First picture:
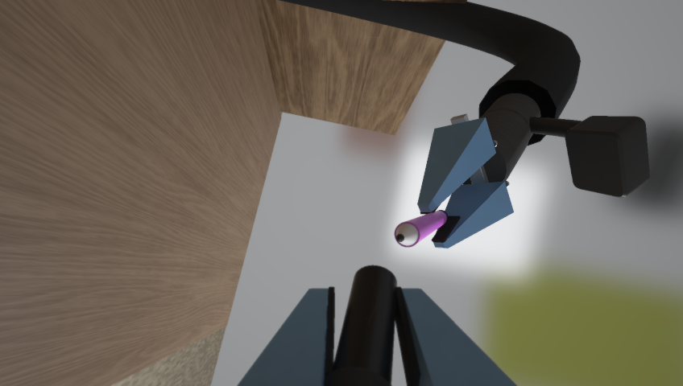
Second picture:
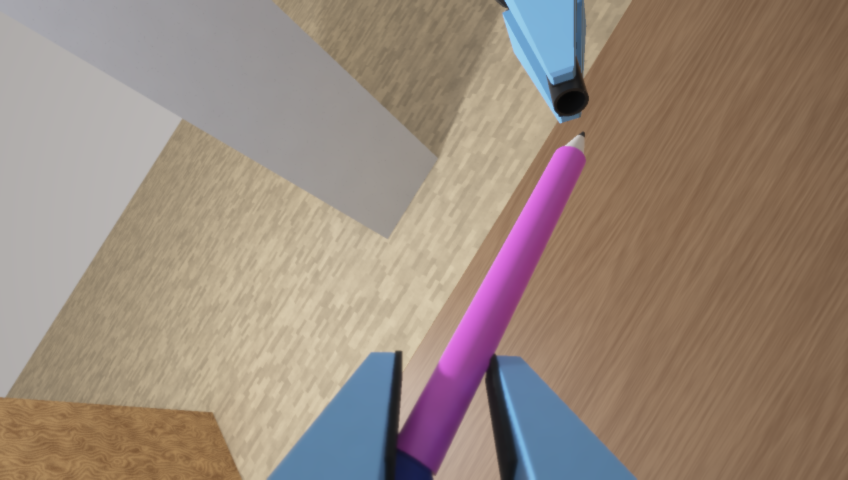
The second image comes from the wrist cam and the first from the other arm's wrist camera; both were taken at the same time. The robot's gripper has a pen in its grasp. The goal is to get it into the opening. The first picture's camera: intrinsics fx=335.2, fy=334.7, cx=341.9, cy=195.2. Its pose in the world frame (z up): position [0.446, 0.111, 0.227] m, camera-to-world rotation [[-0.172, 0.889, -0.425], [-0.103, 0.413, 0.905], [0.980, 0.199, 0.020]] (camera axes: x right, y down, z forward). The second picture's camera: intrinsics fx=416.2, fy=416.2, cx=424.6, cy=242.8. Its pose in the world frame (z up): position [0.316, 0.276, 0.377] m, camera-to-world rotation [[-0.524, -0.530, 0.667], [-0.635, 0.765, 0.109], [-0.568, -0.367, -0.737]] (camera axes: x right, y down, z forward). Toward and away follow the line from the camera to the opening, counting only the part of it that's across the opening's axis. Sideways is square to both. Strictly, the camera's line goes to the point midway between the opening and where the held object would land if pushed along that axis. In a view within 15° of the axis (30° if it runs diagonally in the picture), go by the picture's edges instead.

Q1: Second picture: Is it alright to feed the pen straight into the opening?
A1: No. Tilt the pen's back end 23° right and 16° away from the camera, pivoting on its leading end. Shift the pen 1.4 mm left and 5.8 mm away from the camera. Then guide it straight in.
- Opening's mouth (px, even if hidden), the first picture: (375, 282)
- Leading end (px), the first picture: (397, 239)
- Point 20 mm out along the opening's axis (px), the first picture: (380, 245)
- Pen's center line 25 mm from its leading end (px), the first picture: (411, 232)
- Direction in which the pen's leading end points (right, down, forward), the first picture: [-0.39, 0.00, -0.92]
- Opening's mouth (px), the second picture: (570, 102)
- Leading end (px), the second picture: (583, 132)
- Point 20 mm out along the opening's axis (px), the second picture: (580, 138)
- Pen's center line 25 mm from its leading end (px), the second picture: (560, 176)
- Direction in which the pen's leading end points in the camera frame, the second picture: [0.49, -0.70, 0.52]
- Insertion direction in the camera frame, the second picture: [0.02, -0.84, 0.55]
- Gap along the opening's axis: 23.7 mm
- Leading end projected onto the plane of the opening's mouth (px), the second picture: (571, 90)
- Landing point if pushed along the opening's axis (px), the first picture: (394, 282)
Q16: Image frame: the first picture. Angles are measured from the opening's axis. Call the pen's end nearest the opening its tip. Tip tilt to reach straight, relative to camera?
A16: 25° away from the camera.
